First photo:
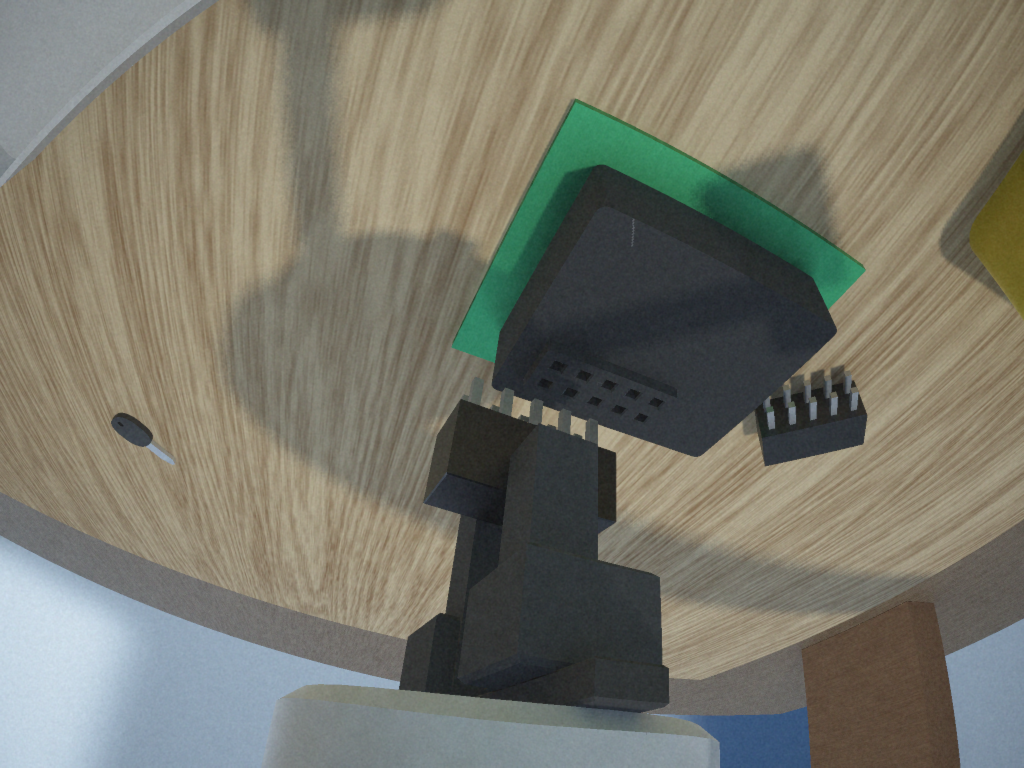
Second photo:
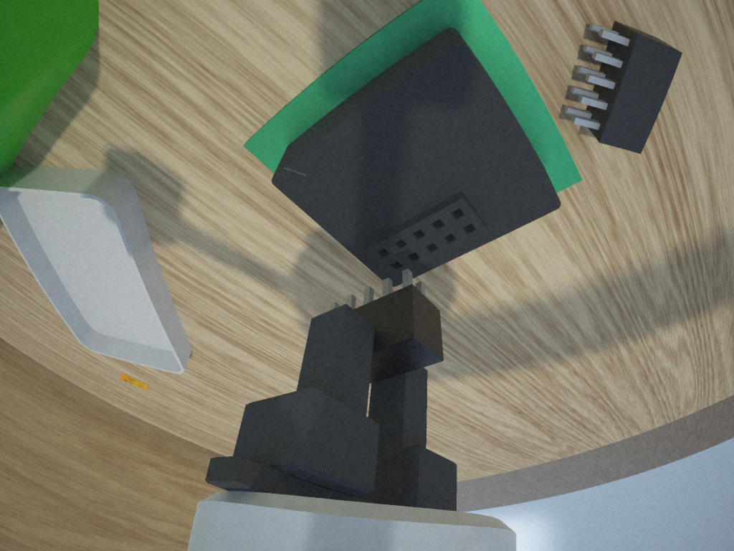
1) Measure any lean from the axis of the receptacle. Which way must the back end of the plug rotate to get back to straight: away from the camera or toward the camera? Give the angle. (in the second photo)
Toward the camera, 2°
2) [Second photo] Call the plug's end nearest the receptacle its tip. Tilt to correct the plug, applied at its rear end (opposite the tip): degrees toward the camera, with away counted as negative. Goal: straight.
2°
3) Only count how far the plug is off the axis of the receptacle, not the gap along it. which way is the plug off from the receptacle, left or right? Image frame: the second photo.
left
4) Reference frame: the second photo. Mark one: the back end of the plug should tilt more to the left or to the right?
left
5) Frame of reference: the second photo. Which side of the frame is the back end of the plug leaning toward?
Right
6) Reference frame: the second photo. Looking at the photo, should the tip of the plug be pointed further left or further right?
It should be pointed further right.
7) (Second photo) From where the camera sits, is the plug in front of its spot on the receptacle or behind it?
behind
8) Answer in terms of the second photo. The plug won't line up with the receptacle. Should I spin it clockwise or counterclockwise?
Spin it 2° counterclockwise.
